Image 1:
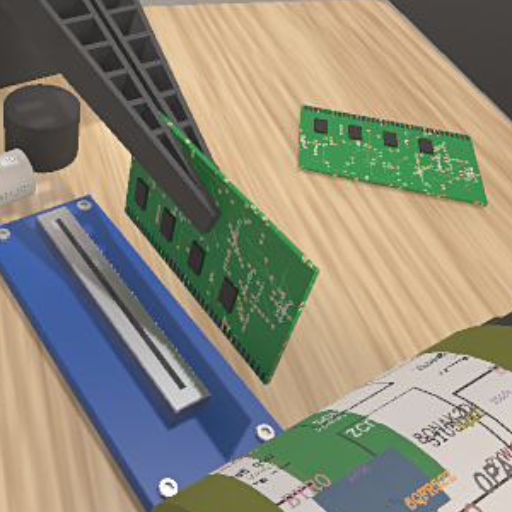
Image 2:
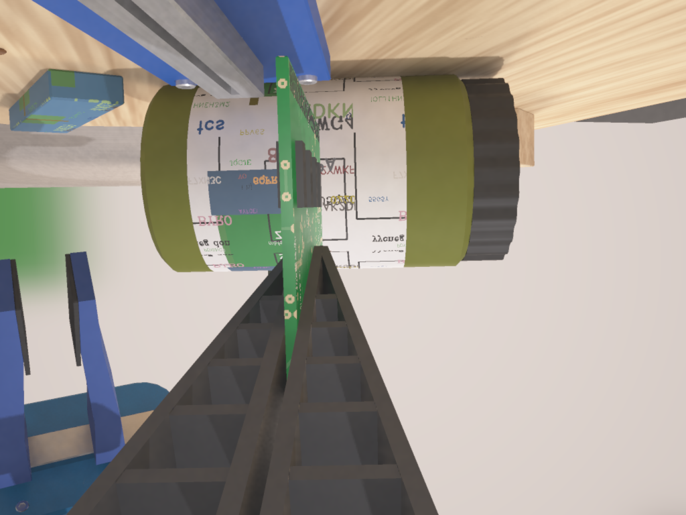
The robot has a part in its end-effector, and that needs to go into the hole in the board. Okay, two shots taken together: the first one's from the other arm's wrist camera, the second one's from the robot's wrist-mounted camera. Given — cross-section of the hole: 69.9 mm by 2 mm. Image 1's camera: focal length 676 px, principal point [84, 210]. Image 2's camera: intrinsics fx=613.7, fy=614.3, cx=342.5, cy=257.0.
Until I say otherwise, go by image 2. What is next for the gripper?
Shift the part 19.2 mm to the left and 8.5 mm toward the viewer. Then slide it straight in.
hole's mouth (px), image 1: [113, 294]
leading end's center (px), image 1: [188, 288]
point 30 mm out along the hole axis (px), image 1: [123, 221]
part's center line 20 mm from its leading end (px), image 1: [201, 239]
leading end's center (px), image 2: [304, 102]
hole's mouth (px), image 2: [189, 56]
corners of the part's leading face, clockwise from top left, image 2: [276, 58], [289, 57], [318, 125], [312, 126]
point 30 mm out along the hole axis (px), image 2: [198, 239]
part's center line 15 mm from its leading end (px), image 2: [306, 185]
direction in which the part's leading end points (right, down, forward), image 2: [-0.03, -1.00, -0.08]
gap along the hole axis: 6.0 mm
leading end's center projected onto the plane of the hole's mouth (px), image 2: [302, 68]
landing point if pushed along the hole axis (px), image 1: [185, 301]
